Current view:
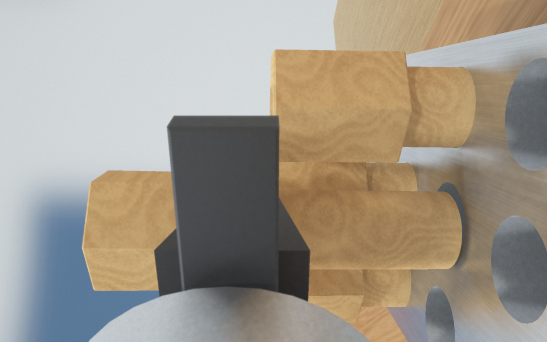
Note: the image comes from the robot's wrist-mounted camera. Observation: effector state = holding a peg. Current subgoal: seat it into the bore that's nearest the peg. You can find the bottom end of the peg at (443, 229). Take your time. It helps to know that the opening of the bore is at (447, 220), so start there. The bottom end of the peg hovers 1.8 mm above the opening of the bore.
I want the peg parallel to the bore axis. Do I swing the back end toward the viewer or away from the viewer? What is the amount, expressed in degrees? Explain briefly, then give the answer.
If it were straight, the peg would be seen about 68° from end-on
It's seen about 65° from end-on
Its back end leans 68 - 65 = 3° toward the viewer, so its tip points away from the viewer
Final answer: 3 degrees away
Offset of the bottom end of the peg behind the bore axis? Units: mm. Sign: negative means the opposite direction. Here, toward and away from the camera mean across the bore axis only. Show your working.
Tip at (443, 229), bore at (447, 220)
Gap along the axis ≈ 1.8 mm
Pushed straight in, it lands at (448, 229)
Its miss has a component of 1.0 px toward the viewer
Scale that way ≈ 1.34 px/mm
Offset = 1.0 / 1.34 = 0.7 mm
Final answer: -0.7
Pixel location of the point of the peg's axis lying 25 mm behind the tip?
(363, 229)
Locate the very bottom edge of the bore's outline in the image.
(449, 259)
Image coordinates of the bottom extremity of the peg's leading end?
(444, 268)
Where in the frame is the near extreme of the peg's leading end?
(462, 230)
